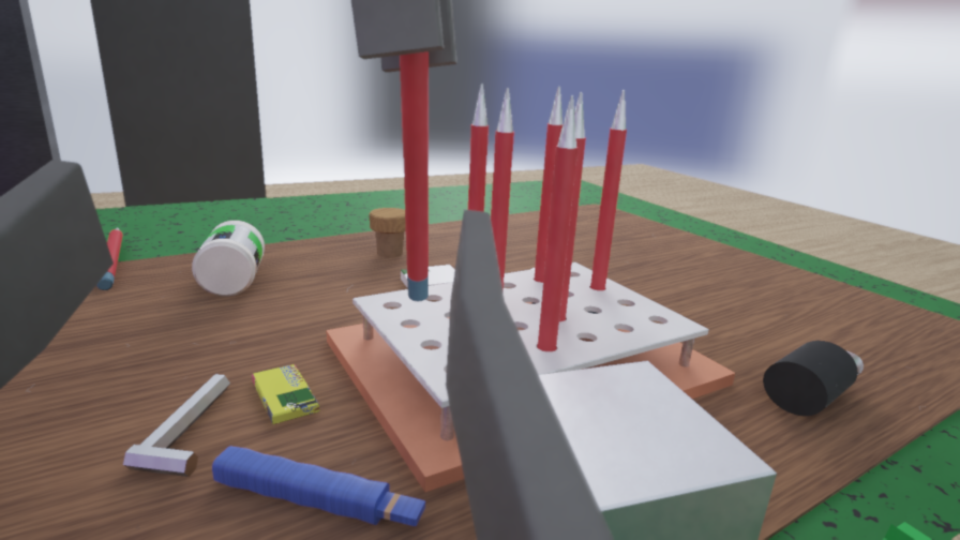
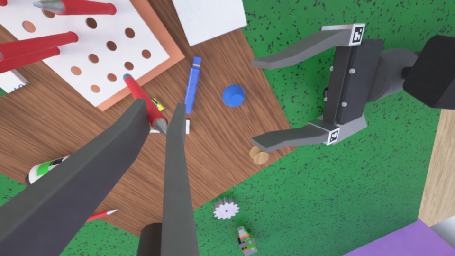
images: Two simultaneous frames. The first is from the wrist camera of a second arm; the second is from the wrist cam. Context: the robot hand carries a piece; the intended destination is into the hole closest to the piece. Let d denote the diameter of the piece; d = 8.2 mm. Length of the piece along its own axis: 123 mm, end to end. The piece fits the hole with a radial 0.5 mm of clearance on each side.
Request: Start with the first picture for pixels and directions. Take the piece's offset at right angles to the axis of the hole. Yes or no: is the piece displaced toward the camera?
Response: Yes
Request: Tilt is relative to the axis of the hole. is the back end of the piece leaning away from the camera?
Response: no
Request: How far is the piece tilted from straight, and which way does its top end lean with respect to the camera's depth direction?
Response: 22 degrees, top end toward the camera
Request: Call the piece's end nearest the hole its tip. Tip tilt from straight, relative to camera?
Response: 22° away from the camera.
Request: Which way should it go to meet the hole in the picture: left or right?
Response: Right
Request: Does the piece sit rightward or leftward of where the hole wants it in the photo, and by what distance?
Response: Leftward, 5.6 mm
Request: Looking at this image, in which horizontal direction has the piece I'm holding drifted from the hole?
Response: To the left.
